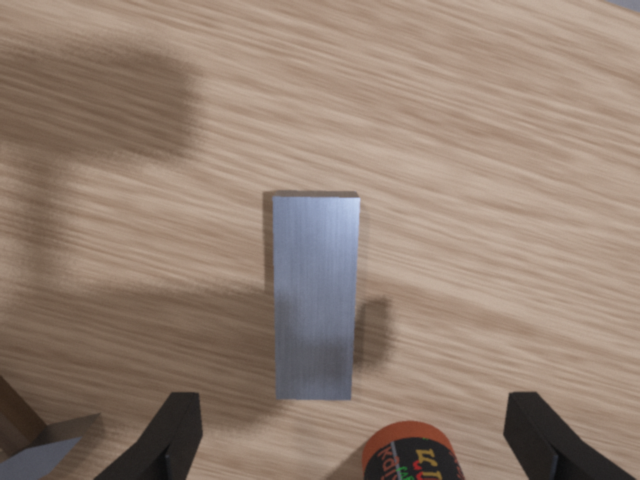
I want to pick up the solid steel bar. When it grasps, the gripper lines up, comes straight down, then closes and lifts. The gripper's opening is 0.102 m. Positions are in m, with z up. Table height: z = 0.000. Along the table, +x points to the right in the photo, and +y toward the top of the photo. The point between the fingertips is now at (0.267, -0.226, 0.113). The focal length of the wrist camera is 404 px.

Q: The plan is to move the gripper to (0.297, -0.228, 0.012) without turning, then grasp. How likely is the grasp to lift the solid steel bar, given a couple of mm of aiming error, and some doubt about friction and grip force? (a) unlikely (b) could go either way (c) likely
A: a
